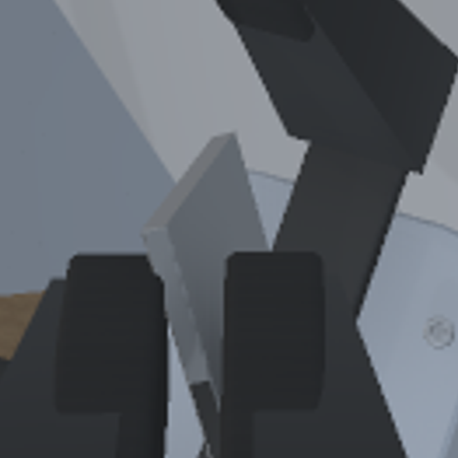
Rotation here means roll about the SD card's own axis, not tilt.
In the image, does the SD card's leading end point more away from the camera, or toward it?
Away
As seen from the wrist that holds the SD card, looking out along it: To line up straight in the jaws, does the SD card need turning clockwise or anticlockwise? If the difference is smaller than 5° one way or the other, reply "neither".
Clockwise
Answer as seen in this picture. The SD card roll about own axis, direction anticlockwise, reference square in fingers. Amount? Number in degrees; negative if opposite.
15
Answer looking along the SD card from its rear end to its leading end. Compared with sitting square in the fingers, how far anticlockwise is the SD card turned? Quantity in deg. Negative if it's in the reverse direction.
15
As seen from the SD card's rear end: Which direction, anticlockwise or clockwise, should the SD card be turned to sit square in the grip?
Clockwise
